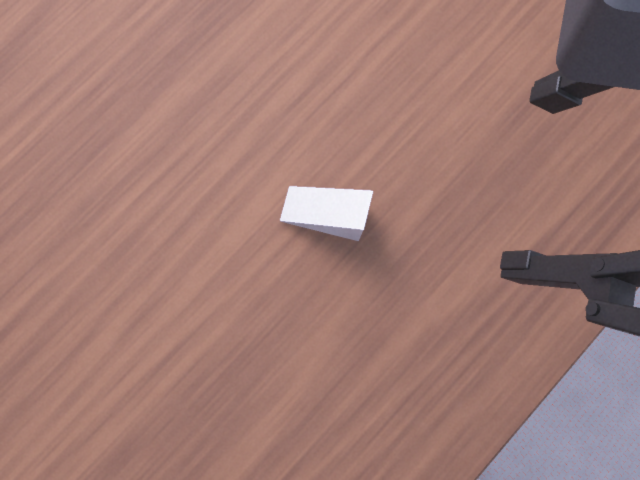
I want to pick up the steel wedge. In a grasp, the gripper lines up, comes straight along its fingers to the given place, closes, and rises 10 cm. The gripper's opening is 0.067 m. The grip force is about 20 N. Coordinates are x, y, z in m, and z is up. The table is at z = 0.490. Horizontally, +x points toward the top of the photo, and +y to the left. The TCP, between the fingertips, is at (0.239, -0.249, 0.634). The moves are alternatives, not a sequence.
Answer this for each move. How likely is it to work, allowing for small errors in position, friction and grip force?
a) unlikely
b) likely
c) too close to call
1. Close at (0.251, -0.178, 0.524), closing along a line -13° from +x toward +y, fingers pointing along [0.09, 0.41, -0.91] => b
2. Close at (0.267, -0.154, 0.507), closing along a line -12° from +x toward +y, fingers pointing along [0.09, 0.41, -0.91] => c
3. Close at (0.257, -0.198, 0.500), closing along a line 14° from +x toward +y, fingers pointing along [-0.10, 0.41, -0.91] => a
